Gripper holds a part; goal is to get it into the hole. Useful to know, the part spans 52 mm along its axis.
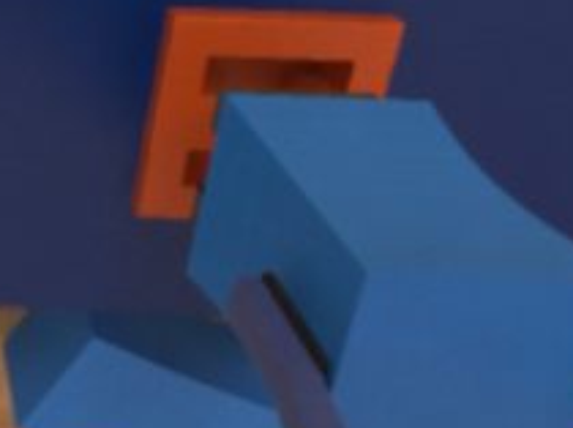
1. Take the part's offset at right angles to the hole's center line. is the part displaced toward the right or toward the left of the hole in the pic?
toward the left
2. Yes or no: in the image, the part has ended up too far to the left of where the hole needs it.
Yes
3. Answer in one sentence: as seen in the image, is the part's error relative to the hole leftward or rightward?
Its error is leftward.
